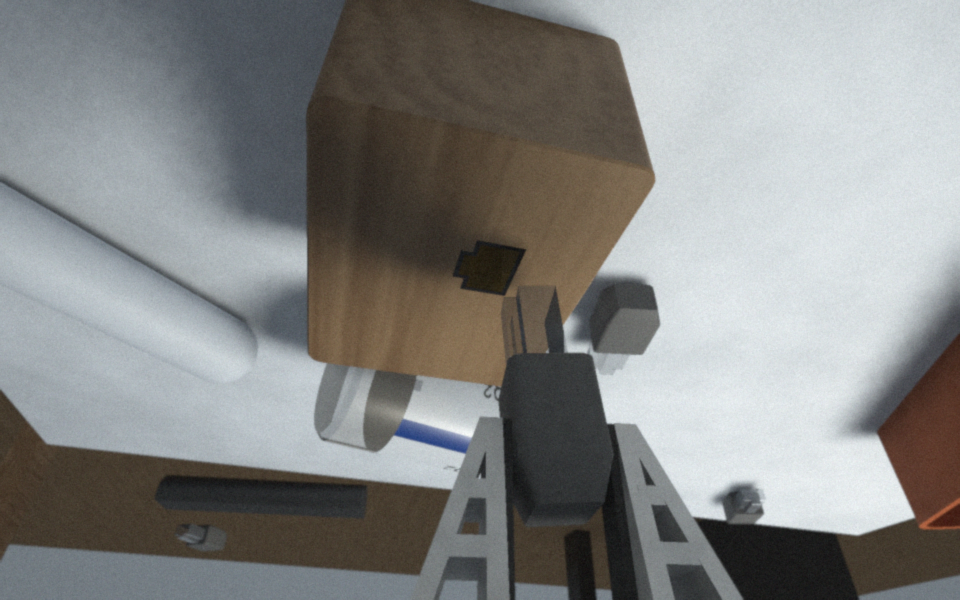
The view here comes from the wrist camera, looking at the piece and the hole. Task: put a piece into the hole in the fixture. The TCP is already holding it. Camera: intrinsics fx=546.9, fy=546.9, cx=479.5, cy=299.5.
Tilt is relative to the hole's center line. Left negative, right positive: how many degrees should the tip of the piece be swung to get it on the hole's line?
4°

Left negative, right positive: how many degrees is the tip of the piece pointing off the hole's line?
-4°

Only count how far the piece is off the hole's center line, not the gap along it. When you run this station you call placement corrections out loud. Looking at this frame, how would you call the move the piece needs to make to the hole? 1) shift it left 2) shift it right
1

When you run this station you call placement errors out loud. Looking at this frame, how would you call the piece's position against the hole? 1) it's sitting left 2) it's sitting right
2

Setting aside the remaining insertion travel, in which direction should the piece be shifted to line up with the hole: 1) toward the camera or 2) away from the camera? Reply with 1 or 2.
1

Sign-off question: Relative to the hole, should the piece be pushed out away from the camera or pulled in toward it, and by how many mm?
In toward the camera, 1.8 mm

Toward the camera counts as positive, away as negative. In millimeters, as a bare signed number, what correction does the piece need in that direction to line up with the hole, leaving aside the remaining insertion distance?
1.8

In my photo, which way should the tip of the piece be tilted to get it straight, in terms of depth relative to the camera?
Away from the camera

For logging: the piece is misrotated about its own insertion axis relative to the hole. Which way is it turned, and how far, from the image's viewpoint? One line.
counterclockwise 9 degrees
